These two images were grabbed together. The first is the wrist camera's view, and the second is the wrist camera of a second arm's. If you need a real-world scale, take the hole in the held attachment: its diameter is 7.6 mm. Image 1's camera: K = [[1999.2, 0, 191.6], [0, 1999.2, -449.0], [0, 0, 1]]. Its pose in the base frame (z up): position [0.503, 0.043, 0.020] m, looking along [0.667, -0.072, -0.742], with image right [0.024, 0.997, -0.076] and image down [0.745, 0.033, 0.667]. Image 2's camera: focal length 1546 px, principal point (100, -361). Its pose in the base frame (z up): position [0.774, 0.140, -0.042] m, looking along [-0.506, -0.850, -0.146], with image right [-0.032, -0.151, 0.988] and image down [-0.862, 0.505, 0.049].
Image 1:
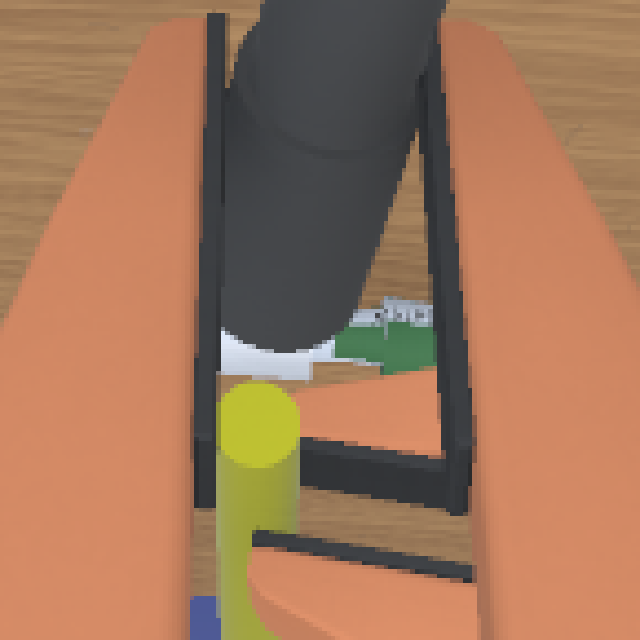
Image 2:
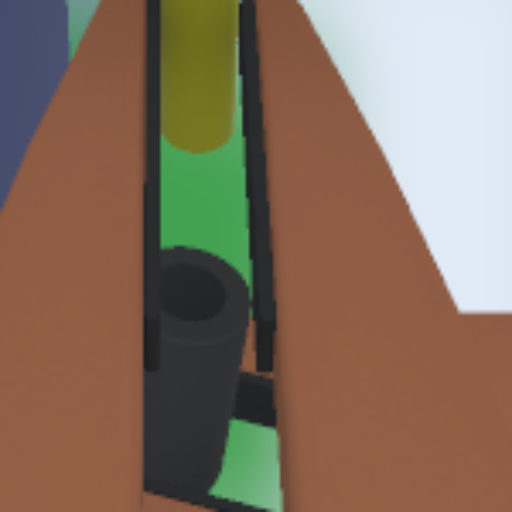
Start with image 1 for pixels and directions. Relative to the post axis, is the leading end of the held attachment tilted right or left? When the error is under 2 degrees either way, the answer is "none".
Left
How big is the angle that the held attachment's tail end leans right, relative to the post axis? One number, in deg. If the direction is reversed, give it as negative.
10
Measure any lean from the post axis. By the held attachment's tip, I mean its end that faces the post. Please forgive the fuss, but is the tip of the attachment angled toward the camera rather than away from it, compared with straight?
Yes
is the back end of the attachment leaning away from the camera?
yes
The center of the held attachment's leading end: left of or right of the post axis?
Right
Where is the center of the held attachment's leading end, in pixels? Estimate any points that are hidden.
(273, 274)
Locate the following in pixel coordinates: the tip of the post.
(257, 423)
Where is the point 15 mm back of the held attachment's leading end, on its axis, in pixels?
(311, 144)
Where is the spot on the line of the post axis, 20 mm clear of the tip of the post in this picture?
(256, 295)
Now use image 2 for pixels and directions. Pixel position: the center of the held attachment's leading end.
(188, 291)
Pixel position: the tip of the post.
(196, 123)
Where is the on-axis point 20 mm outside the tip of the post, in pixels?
(192, 263)
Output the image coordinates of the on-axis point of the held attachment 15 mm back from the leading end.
(170, 402)
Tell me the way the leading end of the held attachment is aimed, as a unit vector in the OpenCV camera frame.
[0.11, -0.92, -0.37]
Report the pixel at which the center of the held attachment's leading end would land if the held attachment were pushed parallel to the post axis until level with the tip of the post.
(192, 133)
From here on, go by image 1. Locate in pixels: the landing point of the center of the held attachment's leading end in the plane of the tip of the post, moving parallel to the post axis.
(272, 422)
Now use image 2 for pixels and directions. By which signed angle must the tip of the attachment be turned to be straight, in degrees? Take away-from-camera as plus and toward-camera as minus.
-9°
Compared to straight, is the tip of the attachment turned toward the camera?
No
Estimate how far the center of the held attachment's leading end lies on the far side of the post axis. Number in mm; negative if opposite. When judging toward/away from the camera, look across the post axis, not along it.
-1.2
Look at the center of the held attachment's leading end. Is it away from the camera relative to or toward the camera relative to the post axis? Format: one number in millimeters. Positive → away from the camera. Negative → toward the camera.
-1.2
